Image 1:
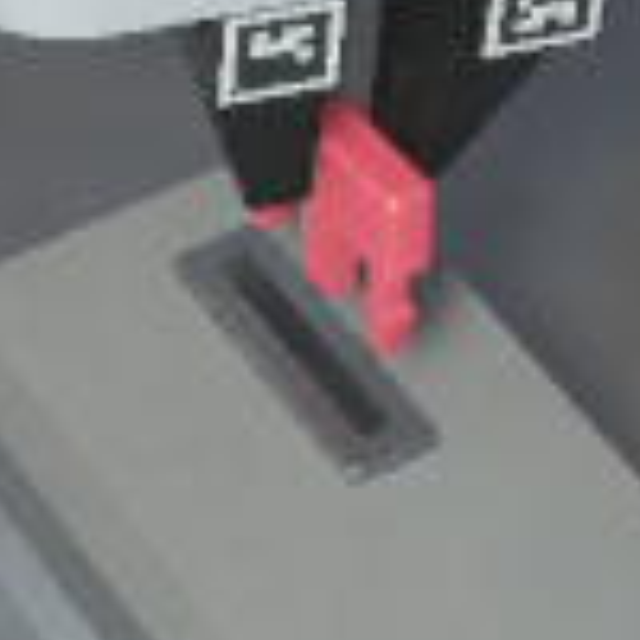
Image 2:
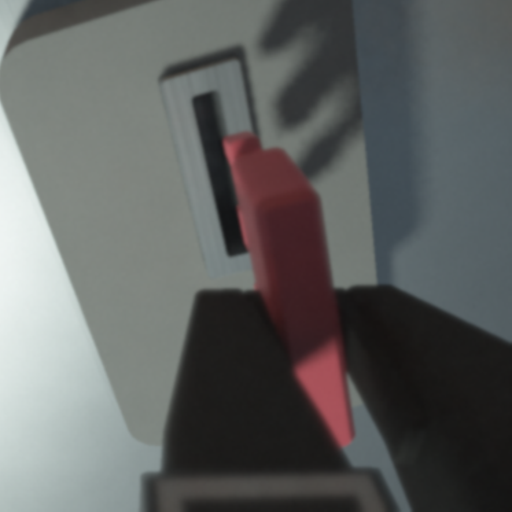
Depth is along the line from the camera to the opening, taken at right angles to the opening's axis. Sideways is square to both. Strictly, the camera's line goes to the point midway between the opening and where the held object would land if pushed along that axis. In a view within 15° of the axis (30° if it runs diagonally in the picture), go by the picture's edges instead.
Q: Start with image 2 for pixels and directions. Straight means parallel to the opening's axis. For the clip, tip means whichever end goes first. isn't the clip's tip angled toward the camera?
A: no

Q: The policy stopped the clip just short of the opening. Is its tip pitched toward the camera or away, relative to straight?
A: Its tip is pitched away from the camera.

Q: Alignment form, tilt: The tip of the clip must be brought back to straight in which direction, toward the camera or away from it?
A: The tip must be brought back 5° toward the camera.

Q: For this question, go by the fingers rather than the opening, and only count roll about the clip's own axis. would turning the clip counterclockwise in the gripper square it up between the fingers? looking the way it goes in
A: no

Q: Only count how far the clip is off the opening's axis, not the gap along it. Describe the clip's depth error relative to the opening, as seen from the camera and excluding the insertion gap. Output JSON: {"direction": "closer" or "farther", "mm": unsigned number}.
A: {"direction": "farther", "mm": 1.6}

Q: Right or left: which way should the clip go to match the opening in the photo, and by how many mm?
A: Left, 1.7 mm
